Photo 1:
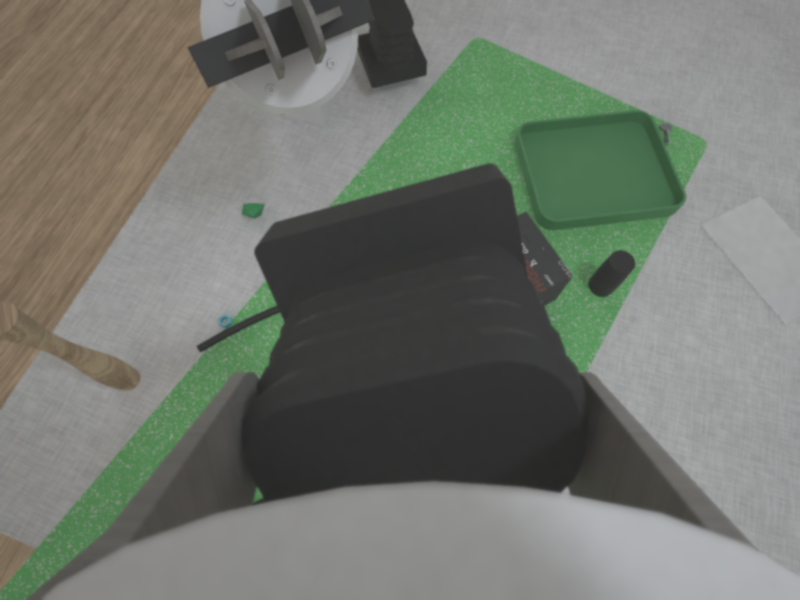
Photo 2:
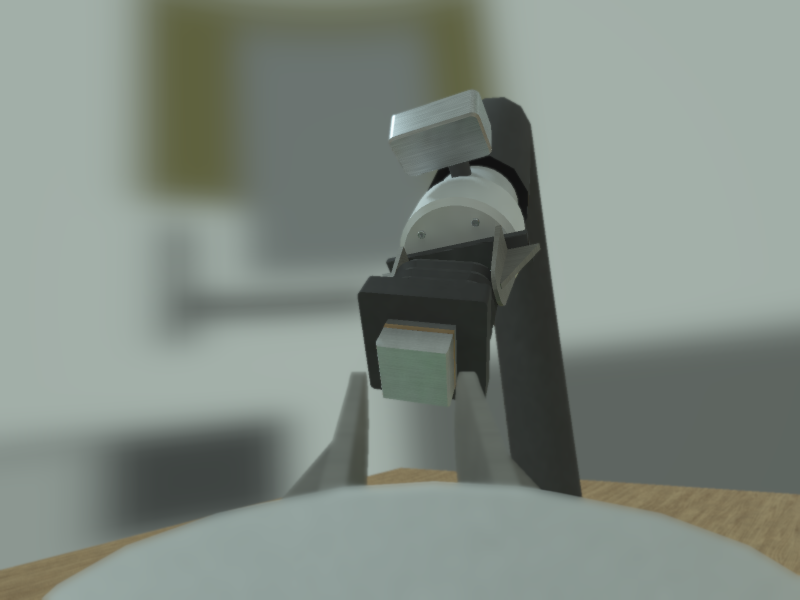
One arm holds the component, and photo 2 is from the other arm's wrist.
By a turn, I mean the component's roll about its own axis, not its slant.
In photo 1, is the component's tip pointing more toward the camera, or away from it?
Away

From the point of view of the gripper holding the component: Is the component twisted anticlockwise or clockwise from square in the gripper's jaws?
Anticlockwise

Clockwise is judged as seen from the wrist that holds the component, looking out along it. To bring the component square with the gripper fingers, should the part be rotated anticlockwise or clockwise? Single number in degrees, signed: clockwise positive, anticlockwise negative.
15.6

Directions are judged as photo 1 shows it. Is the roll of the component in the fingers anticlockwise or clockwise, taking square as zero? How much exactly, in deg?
Anticlockwise, 15.6 degrees
